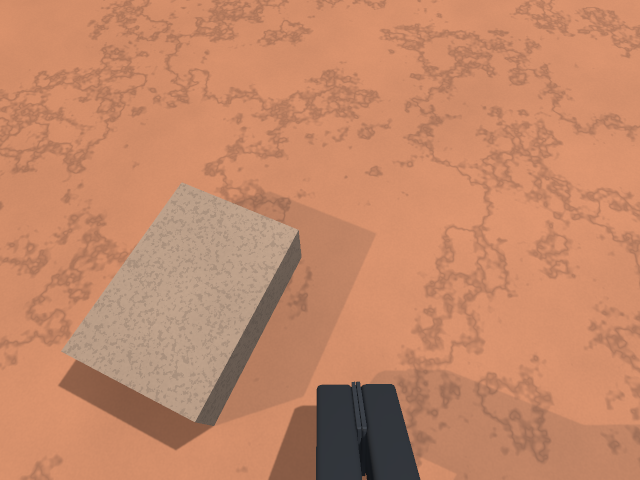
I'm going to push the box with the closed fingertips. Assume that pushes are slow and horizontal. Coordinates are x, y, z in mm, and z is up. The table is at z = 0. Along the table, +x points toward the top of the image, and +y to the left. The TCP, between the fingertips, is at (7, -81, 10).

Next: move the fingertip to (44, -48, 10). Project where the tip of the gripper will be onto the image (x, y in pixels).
(253, 285)

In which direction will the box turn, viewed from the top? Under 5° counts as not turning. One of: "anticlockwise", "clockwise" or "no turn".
anticlockwise

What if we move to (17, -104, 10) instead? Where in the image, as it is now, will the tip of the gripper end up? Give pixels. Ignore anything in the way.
(424, 369)

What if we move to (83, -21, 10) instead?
(191, 191)
